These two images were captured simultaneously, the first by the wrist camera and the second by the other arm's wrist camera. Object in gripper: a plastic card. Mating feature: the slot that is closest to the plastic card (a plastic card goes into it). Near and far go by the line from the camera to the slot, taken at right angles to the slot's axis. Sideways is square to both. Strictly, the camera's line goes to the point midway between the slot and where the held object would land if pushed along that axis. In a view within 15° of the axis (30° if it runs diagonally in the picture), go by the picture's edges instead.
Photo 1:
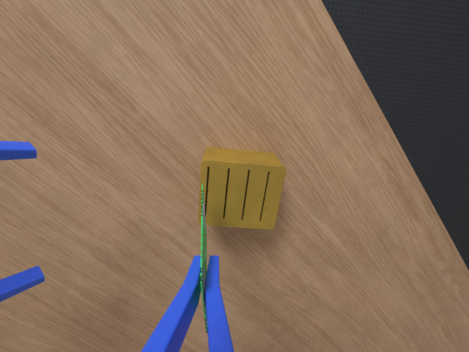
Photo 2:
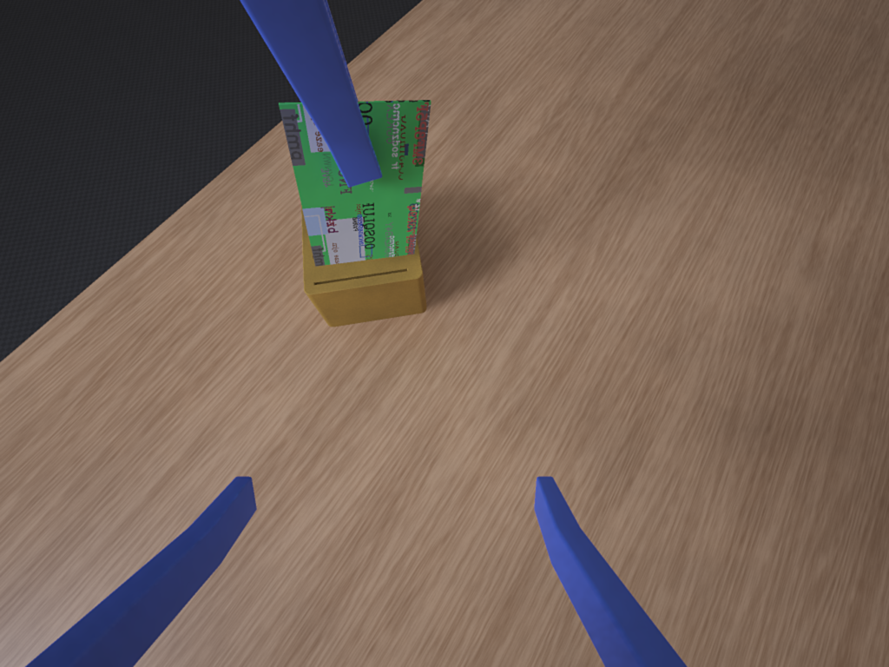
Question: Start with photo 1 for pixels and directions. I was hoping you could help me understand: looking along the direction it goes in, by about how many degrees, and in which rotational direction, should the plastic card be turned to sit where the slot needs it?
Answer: 6° clockwise
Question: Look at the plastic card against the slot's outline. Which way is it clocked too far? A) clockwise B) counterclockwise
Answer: B
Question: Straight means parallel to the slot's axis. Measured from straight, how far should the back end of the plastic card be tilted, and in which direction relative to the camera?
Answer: 9°, toward the camera
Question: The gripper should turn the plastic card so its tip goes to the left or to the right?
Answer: So the tip goes to the right.
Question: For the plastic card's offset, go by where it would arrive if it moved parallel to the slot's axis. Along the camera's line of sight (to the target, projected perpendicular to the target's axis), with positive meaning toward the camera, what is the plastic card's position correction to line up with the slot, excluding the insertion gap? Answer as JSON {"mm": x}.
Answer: {"mm": 6.3}
